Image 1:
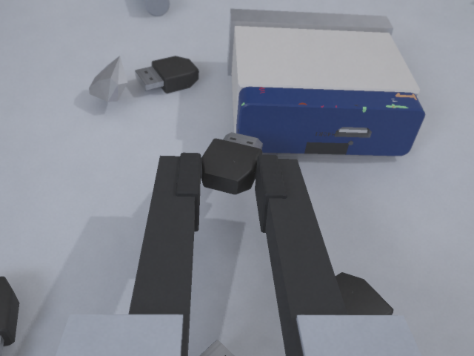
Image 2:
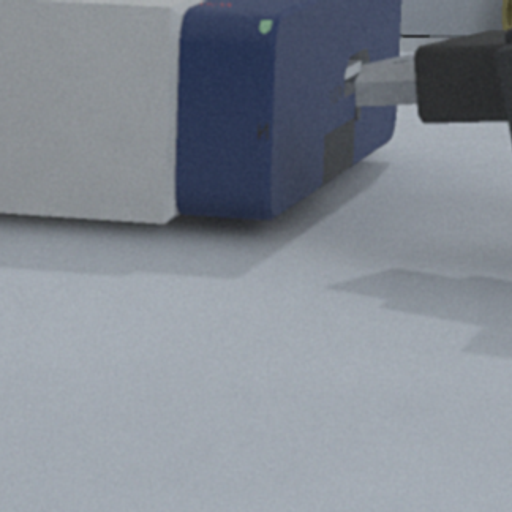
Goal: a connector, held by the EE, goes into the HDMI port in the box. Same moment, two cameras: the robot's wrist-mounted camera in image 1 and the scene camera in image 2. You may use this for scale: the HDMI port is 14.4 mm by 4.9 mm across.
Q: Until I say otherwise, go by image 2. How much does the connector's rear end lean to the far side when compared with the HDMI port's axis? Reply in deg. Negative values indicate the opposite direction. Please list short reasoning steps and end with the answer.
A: If it were straight, the connector would be seen about 78° from end-on
It's seen about 59° from end-on
Its rear end leans 78 - 59 = 19° to the near side, so its leading end points to the far side
So: -19

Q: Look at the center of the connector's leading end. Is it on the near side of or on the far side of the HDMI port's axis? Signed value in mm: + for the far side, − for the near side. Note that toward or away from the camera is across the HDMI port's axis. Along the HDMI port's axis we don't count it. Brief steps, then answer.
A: Image 2: leading end at (385, 79), HDMI port at (357, 71)
Image 1: leading end at (244, 140), HDMI port at (353, 132)
Let g be the gap along the axis, d the offset away from image 2's camera, and s the offset downward in image 2
s ≈ 0.8 mm
In image 2 it looks 3.2 mm out along the axis: 0.98 g + 0.21 d = 3.2
In image 1 it looks -37.3 mm across the axis (right is positive): 0.82 d - 0.57 s = -37.3
Solving: g = 12.9 mm, d = -44.9 mm
So: -44.9

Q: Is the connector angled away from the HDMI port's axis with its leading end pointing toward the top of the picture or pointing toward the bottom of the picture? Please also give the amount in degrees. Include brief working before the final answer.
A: Leading end at (385, 79)
10 mm back along its center line: (460, 76)
If it were straight, that would be at (471, 84)
The difference has a component of 6.8 px toward the top of the picture
At about 8.85 px/mm, that's 6.8 / 8.85 = 0.8 mm
Its rear end leans asin(0.8 / 10) = 5° that way, so its leading end points toward the bottom of the picture
So: 5° down
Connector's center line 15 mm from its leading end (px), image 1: (231, 162)
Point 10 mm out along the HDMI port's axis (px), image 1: (359, 149)
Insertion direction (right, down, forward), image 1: [-0.03, -0.70, 0.71]
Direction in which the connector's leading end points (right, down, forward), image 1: [0.29, -0.57, 0.77]
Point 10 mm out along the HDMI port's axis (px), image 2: (435, 75)
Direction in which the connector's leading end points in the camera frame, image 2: [-0.79, -0.05, 0.62]
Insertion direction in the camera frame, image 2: [-0.95, -0.10, 0.31]
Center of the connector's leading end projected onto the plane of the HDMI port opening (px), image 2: (276, 73)
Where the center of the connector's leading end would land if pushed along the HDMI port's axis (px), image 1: (242, 118)

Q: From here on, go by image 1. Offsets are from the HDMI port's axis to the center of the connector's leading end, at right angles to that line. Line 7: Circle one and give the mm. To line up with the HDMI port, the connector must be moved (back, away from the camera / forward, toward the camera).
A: Back, away from the camera, 18.7 mm

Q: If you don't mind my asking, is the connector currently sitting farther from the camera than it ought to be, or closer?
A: closer
